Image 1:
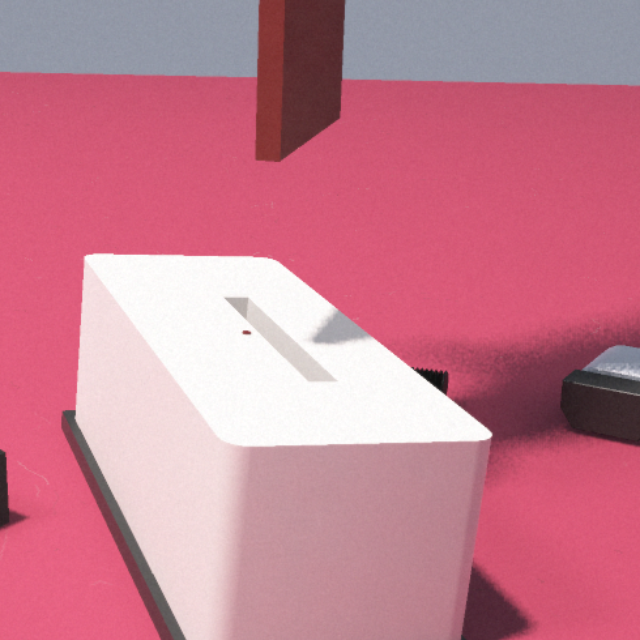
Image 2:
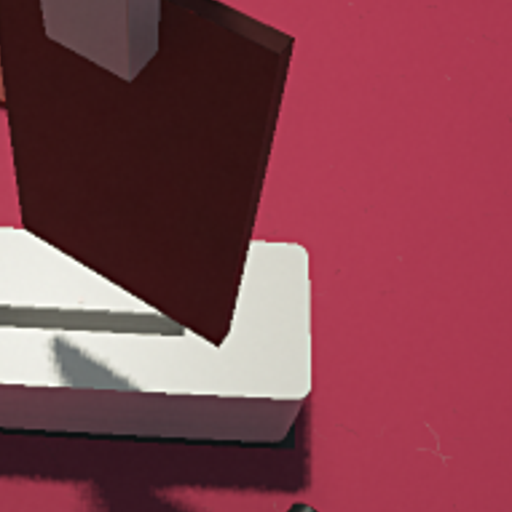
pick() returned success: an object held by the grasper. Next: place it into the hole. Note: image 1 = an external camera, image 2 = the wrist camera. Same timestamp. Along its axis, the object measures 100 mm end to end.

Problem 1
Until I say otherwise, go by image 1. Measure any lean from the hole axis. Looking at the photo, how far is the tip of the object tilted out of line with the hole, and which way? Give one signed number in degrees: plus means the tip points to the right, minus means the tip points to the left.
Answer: 4°
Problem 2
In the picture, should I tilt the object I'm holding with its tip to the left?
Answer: Yes
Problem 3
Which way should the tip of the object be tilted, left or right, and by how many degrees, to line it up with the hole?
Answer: Left, 4 degrees
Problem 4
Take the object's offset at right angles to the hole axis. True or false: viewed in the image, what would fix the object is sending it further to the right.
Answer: False
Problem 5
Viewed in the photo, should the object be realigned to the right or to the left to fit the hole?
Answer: Left
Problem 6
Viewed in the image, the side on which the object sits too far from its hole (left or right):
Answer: Right
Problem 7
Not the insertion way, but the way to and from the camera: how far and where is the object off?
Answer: 14 mm too far from the camera
